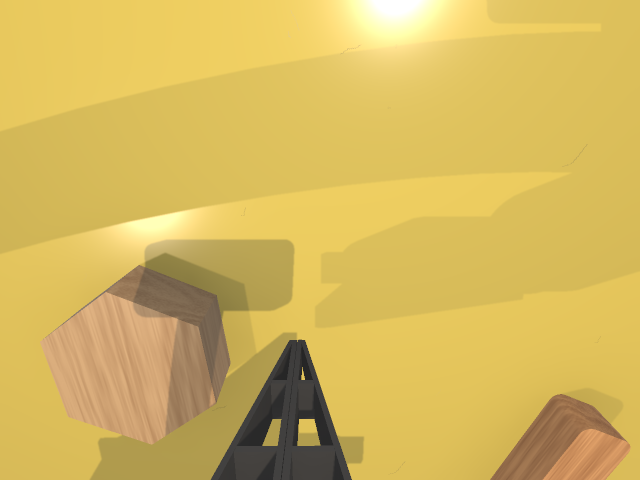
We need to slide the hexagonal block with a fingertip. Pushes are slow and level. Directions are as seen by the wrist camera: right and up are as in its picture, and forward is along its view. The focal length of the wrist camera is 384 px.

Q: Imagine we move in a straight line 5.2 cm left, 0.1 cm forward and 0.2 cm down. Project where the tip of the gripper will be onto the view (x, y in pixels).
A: (178, 356)

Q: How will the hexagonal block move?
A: It slides along with almost no turn.
